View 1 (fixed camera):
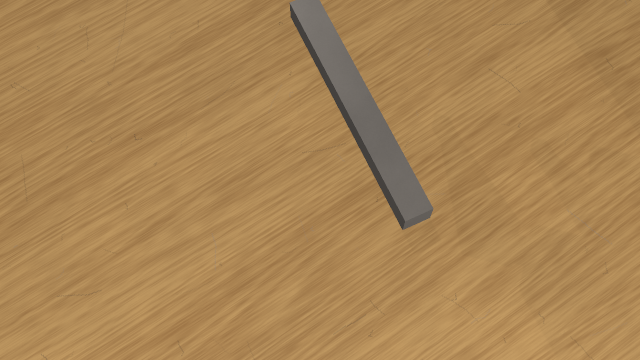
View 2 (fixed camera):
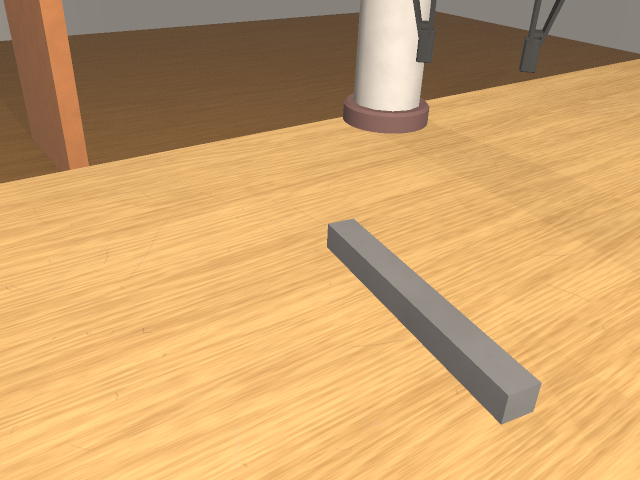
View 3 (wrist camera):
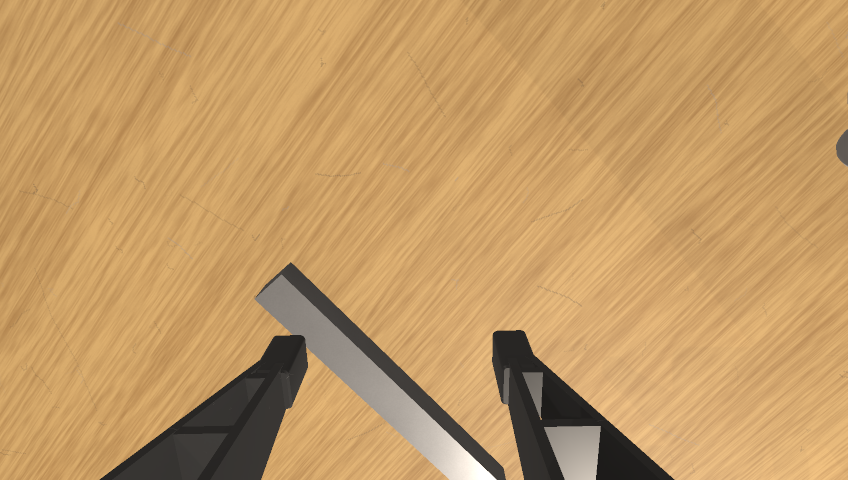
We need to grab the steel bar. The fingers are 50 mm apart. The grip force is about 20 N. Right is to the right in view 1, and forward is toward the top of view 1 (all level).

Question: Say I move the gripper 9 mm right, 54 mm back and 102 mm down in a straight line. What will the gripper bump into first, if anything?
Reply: Nothing
